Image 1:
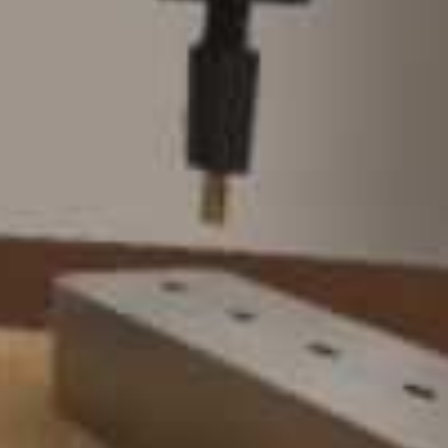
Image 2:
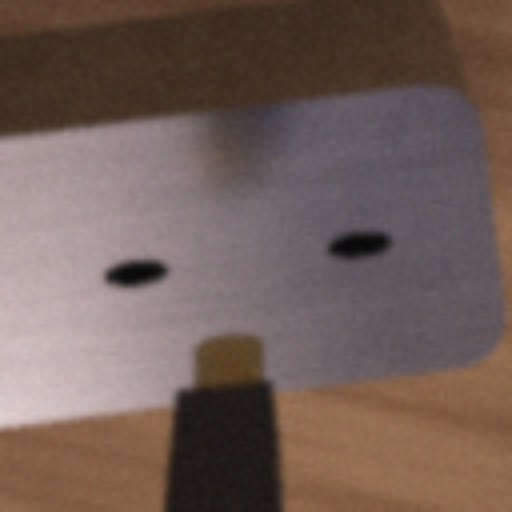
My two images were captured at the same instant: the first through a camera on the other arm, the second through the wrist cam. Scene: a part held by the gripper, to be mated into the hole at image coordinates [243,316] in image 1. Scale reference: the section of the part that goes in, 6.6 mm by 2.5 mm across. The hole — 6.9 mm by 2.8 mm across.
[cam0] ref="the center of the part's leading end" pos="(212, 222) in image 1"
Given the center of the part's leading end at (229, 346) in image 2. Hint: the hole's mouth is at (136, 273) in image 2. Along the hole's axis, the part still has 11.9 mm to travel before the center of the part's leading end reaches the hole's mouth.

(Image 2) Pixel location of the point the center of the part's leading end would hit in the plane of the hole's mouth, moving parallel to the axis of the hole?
(228, 256)

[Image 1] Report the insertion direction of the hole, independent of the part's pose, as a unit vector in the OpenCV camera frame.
[-0.02, 0.94, 0.33]

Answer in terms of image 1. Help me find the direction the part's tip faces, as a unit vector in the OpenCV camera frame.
[-0.05, 0.94, 0.34]

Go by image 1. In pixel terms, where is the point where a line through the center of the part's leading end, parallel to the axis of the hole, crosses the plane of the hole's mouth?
(209, 303)

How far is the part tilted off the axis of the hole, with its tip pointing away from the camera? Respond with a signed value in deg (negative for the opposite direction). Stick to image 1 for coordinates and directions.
1

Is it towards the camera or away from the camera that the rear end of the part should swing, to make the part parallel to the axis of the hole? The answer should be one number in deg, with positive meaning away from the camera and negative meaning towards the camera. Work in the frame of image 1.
1

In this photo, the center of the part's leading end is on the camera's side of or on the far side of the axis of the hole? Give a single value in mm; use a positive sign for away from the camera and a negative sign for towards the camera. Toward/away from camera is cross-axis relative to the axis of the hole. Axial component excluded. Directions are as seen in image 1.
8.4

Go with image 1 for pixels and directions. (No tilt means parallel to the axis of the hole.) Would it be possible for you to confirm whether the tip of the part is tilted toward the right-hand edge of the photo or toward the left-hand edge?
It is tilted toward the left-hand edge.

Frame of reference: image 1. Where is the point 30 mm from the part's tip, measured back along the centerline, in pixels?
(227, 14)

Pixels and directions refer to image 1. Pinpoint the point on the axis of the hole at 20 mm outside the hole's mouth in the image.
(248, 174)

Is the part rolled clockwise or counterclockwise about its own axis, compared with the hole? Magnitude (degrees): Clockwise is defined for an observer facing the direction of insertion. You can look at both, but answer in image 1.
0 deg

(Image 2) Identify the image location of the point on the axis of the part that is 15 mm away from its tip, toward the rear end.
(226, 491)

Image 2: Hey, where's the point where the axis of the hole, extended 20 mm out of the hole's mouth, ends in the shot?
(121, 437)

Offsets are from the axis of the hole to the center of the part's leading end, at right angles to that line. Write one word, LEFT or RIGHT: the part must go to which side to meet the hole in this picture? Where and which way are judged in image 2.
LEFT
